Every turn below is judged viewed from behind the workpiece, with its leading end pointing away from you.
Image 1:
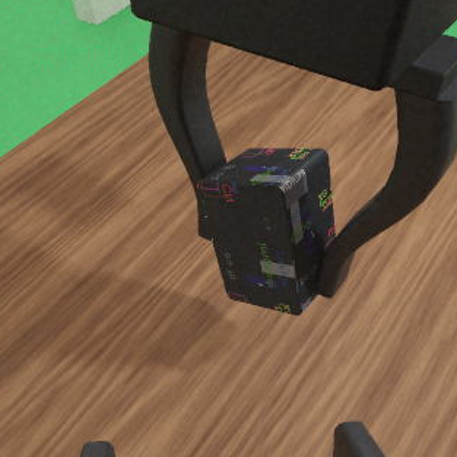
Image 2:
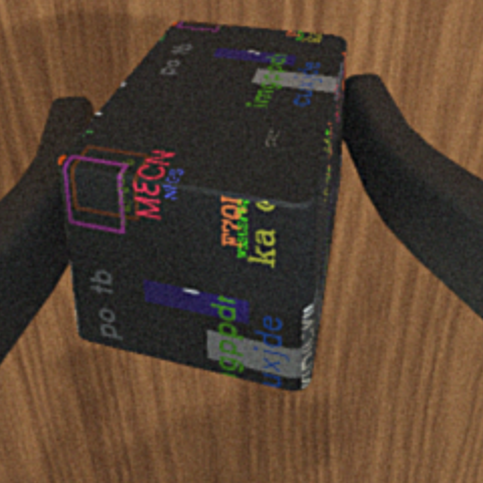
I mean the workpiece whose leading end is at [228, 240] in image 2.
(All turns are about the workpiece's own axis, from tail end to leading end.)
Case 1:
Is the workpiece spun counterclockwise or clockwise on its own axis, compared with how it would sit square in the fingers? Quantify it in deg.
clockwise, 20°
